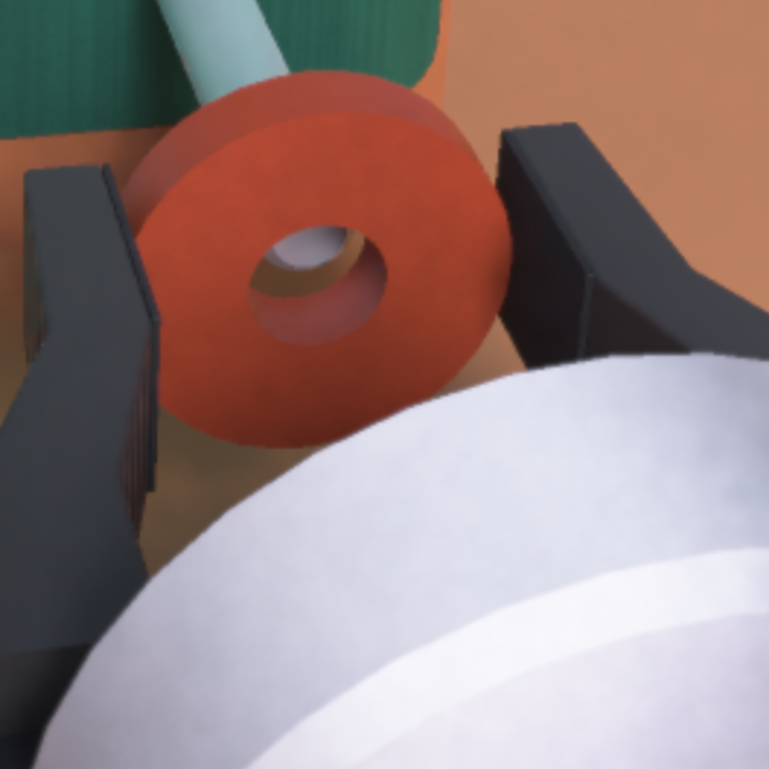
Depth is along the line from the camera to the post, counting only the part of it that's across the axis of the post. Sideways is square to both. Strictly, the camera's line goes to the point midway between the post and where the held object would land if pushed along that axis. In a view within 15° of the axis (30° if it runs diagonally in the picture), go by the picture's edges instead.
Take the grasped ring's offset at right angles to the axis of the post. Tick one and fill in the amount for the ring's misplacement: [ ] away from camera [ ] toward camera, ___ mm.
Toward camera, 1 mm
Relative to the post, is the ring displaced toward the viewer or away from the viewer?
Toward the viewer
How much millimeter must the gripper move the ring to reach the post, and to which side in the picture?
1 mm to the right
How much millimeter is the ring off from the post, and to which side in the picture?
1 mm to the left
